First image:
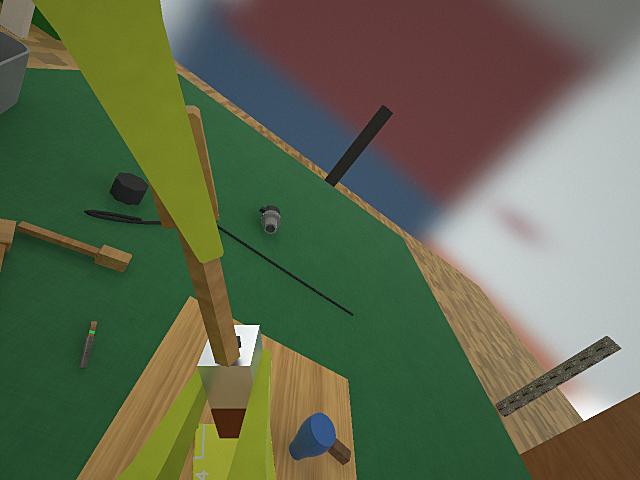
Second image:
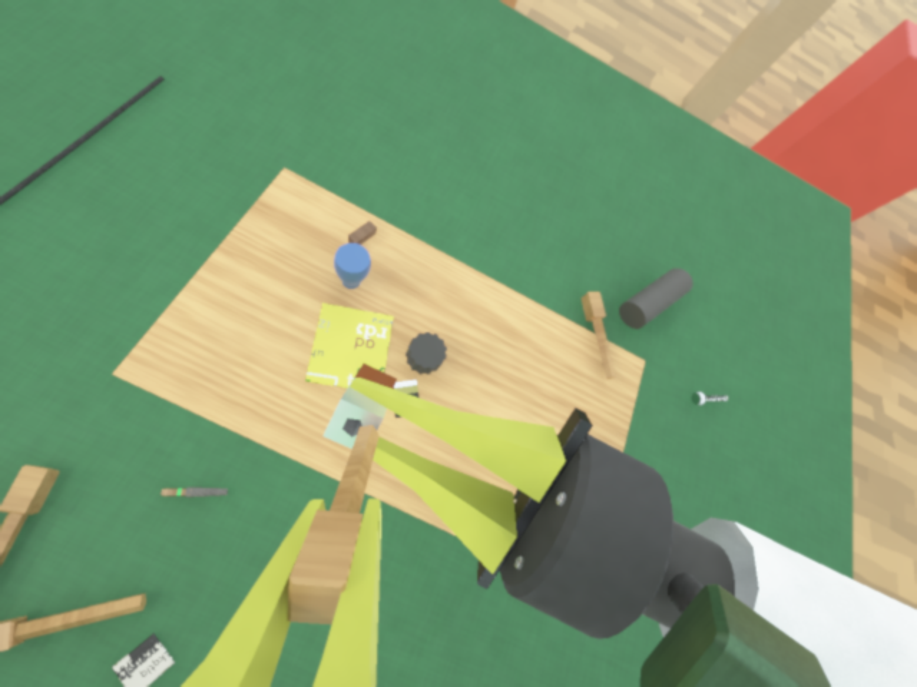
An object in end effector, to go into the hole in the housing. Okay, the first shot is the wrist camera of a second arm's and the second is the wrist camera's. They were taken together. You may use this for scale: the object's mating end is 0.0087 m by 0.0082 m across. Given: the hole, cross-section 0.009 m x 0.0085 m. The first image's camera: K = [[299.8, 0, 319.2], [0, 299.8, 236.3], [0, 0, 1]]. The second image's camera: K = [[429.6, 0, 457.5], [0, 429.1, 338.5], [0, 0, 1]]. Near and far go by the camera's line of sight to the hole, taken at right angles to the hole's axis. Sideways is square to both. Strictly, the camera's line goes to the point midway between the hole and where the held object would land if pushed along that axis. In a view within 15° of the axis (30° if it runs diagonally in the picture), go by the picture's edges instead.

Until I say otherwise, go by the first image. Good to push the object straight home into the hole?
Not yet. Turn the object 19° clockwise, as seen from its tail end. Shift the object 1.9 mm right and 6.6 mm away from the camera. Then push it straight in.
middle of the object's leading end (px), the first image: (227, 356)
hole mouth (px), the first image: (230, 344)
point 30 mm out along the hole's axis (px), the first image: (217, 281)
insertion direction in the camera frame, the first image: [0.00, 0.87, 0.50]
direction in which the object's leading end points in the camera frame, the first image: [0.00, 0.85, 0.53]
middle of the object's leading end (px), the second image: (368, 433)
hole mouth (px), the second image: (353, 427)
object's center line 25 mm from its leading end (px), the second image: (358, 467)
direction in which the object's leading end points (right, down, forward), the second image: [-0.05, -0.26, 0.96]
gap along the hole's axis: 1.5 mm
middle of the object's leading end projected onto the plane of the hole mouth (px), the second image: (369, 432)
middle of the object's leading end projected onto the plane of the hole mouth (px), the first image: (228, 359)
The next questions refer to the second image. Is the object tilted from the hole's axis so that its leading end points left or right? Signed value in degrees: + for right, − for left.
-2
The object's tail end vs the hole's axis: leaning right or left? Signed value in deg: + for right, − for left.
+2
